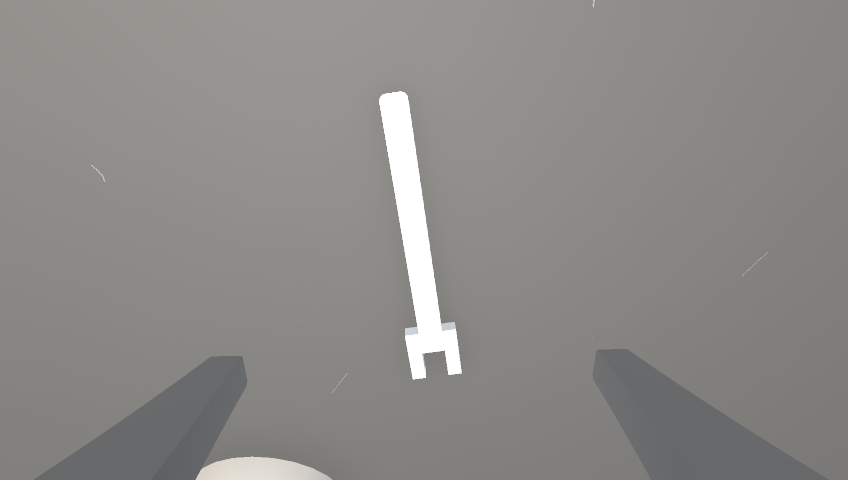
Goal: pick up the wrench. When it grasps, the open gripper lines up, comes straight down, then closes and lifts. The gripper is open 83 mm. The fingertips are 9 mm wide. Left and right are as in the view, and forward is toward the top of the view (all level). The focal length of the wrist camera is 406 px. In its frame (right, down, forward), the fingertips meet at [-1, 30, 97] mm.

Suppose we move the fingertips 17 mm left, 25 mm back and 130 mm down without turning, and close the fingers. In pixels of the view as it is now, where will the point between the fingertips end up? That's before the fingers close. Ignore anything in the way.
[388, 254]

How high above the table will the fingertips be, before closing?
11 mm

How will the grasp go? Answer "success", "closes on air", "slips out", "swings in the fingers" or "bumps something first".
closes on air
